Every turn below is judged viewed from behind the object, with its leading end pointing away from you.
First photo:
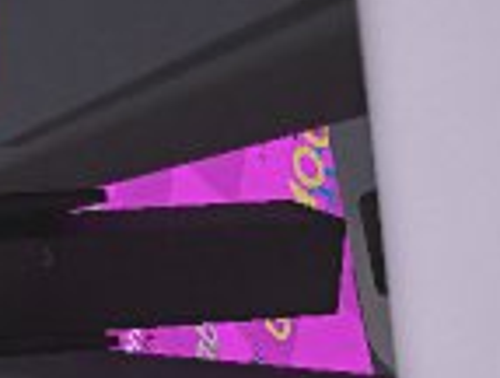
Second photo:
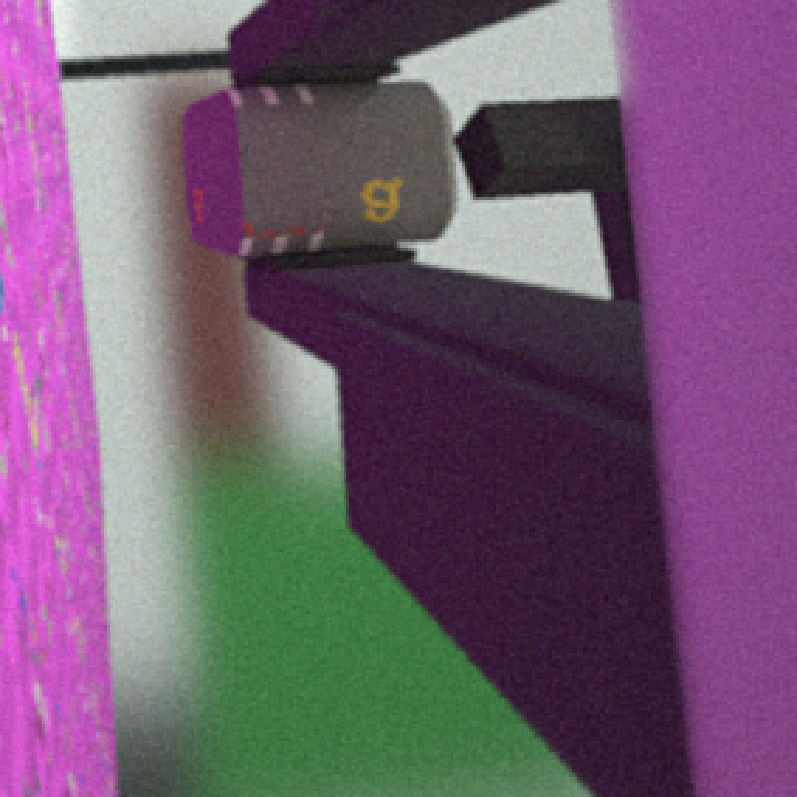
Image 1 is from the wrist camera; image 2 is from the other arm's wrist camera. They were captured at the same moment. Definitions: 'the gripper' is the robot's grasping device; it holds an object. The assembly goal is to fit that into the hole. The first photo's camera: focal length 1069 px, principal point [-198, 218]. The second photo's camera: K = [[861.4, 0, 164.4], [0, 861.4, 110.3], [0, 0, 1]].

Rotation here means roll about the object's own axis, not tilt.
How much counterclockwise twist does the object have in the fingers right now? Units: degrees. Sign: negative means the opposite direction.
-18
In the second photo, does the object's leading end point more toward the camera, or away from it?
Toward
